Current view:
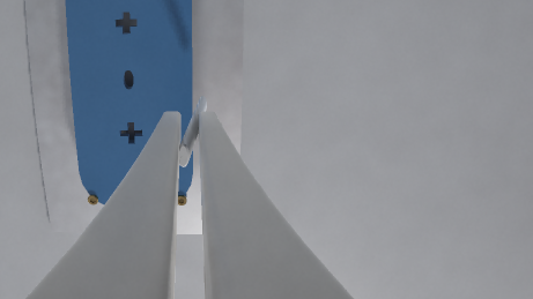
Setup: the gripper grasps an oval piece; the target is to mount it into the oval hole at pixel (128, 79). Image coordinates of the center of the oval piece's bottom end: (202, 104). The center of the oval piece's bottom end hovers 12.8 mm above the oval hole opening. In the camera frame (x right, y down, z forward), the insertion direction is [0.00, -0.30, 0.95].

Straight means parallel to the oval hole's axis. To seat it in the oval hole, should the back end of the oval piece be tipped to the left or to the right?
right

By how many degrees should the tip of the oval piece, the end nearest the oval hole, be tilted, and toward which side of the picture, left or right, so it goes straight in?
8° to the left

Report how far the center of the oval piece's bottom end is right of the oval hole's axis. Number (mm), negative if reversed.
32

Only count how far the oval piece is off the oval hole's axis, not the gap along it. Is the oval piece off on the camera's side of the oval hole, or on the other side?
the other side

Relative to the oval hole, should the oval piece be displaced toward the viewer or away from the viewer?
Toward the viewer

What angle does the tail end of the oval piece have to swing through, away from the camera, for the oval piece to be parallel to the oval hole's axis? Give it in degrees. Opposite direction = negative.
1

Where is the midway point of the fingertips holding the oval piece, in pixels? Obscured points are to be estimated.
(189, 124)

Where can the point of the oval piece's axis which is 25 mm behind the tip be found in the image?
(195, 123)

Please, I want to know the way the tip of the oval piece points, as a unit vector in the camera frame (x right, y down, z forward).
[0.13, -0.27, 0.96]

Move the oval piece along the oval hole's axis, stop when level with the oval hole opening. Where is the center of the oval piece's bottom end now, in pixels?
(202, 95)

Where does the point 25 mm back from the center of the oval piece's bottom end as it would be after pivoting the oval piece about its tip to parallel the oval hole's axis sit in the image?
(204, 125)
